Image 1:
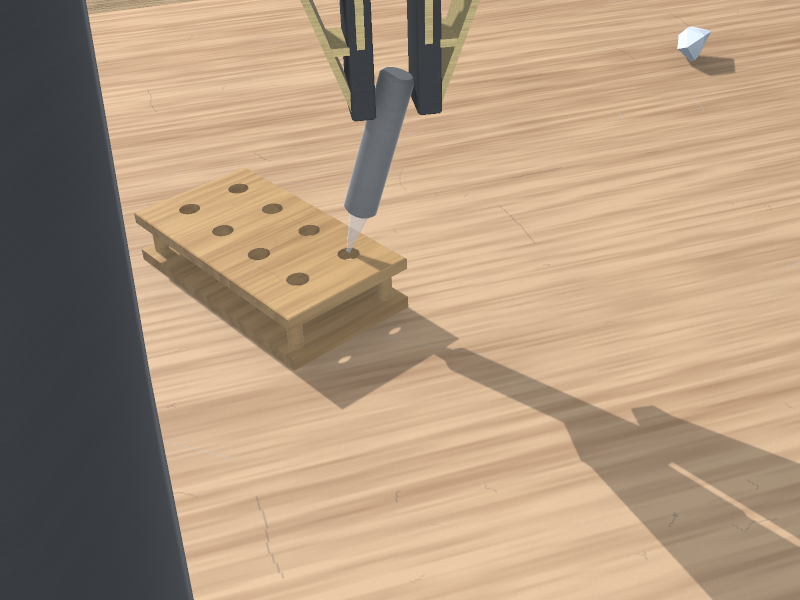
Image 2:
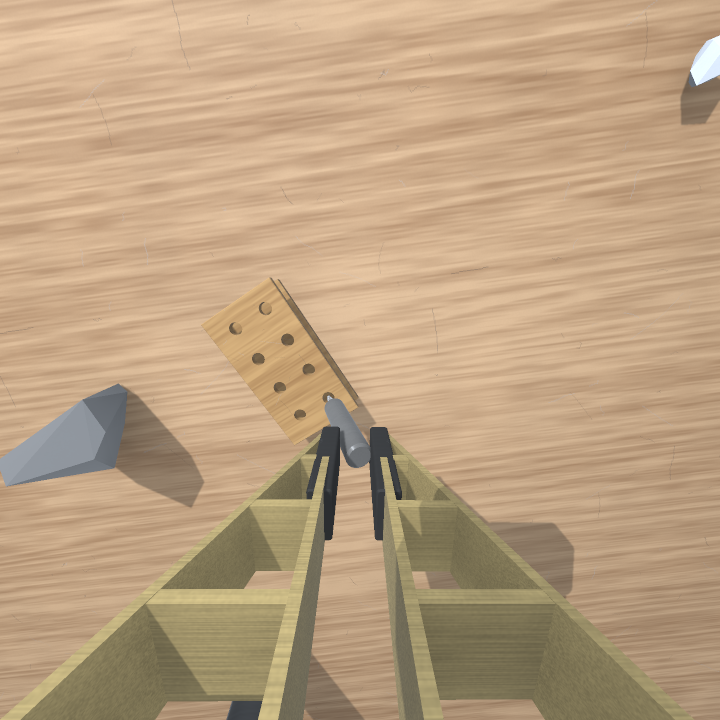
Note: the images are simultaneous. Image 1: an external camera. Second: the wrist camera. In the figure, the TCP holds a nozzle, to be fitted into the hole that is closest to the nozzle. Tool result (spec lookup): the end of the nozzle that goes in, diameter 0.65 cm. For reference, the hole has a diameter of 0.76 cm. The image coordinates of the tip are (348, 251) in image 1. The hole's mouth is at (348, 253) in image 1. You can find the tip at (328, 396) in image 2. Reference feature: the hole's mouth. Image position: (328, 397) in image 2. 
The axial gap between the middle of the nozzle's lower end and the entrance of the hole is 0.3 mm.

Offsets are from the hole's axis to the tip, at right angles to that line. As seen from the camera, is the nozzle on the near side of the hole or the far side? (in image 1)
far
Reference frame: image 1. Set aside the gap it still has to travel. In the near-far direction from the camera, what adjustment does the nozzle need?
Move it nearer the camera.
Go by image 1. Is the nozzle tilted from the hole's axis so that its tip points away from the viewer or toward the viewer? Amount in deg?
0°
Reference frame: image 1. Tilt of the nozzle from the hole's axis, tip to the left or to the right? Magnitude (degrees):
left, 17°
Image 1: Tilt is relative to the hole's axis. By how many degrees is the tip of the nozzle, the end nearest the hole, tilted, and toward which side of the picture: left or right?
17° to the left
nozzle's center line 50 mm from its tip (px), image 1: (386, 115)
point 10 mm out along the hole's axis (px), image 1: (346, 228)
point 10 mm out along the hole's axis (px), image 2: (326, 404)
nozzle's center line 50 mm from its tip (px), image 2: (350, 438)
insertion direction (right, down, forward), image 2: [-0.01, -0.23, 0.97]
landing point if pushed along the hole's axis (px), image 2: (328, 396)
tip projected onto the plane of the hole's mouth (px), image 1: (348, 252)
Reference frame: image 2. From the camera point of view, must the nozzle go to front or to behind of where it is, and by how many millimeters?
To behind, 1.0 mm
